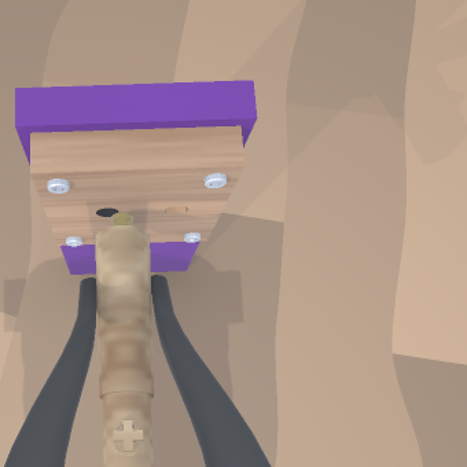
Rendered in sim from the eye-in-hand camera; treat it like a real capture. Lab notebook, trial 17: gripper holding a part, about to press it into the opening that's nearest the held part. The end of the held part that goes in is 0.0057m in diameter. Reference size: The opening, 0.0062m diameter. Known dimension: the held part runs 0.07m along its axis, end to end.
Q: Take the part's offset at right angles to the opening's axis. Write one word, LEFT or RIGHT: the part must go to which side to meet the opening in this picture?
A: LEFT
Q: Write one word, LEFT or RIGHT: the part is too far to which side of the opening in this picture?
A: RIGHT
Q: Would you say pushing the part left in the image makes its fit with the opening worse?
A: No
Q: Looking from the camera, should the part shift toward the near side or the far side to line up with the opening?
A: Near side
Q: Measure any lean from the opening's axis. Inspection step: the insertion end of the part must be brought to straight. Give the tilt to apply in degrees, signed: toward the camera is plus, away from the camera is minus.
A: 11°
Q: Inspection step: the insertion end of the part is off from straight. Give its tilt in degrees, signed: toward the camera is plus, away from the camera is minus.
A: -11°
